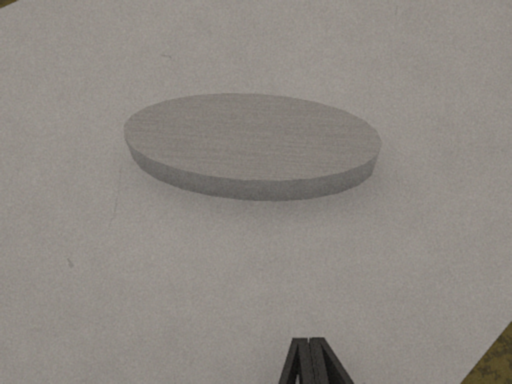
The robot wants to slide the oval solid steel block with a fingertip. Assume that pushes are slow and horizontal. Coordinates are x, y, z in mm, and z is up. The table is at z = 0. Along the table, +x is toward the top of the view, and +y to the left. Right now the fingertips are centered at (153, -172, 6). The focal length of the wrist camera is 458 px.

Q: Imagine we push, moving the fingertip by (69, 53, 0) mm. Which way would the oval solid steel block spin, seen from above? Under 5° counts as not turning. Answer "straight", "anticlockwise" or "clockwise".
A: clockwise

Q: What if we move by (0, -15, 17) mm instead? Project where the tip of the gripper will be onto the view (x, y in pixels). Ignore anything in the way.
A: (372, 334)
